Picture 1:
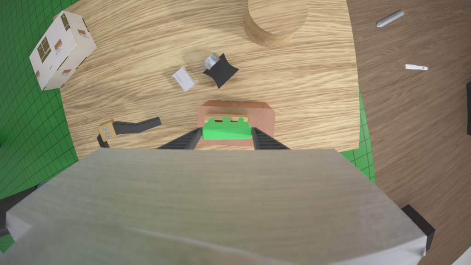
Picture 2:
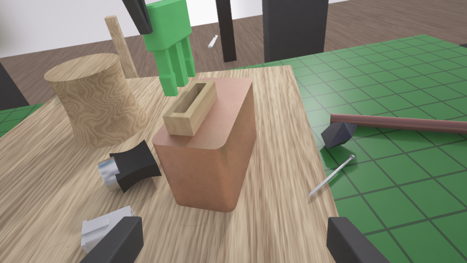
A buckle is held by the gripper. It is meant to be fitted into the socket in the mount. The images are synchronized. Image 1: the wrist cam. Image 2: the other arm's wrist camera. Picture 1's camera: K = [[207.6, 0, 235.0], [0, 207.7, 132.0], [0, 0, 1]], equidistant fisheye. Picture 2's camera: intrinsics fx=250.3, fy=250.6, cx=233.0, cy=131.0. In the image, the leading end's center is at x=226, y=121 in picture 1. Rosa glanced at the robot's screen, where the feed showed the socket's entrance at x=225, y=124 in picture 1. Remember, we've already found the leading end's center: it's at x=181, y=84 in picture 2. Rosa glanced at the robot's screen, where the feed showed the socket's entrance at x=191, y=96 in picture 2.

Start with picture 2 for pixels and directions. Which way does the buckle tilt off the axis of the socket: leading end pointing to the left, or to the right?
left

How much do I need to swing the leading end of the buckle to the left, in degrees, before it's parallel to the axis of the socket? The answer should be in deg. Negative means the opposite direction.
-2

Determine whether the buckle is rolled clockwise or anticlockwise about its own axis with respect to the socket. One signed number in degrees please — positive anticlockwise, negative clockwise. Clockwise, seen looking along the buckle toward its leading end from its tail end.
2

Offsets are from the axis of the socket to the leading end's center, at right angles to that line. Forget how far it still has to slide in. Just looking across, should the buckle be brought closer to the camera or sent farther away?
closer

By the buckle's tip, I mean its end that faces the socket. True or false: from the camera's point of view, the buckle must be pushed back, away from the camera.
False

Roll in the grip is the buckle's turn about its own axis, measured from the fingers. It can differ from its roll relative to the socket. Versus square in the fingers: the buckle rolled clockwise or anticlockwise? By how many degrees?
0 degrees

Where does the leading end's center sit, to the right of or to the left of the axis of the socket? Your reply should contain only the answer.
left

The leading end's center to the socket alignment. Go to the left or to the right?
right

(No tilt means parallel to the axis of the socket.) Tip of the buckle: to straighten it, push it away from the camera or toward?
Away

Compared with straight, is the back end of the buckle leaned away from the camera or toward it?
Away from the camera
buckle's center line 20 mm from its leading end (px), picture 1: x=226, y=126
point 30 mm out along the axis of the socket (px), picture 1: x=223, y=132
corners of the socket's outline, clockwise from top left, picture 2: x=196, y=82, x=206, y=83, x=184, y=113, x=172, y=112
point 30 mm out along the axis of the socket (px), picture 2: x=178, y=44
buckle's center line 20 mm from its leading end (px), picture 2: x=173, y=49
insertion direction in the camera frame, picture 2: [0.11, 0.80, 0.59]
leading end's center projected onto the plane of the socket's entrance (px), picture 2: x=184, y=95
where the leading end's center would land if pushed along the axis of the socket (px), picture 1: x=226, y=119

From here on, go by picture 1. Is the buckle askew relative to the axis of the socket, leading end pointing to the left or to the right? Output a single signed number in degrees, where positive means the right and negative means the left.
-4

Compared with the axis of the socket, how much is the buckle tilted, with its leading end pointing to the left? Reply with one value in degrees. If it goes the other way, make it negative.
4
